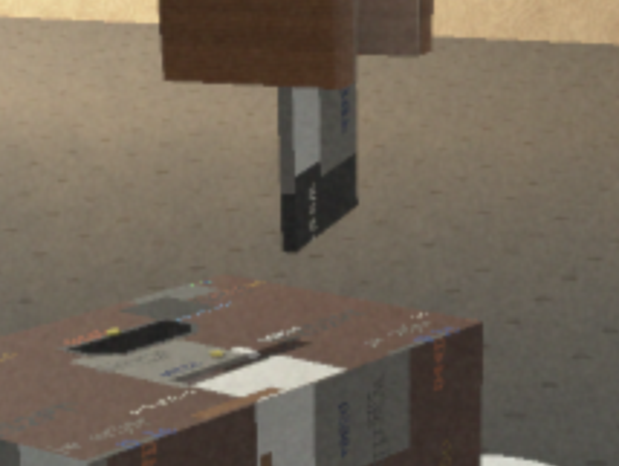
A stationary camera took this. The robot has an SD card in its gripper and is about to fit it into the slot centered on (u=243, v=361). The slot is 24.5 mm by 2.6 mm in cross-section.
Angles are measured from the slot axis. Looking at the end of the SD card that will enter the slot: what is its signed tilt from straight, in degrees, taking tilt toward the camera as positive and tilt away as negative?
-4°
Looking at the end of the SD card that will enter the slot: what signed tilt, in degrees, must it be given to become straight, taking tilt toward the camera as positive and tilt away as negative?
4°
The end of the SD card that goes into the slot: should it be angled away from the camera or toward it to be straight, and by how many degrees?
Toward the camera, 4°
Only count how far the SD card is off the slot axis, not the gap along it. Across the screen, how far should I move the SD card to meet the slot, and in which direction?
11.0 mm to the left
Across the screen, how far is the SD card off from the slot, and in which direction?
11.0 mm to the right
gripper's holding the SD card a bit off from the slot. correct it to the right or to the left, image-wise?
to the left
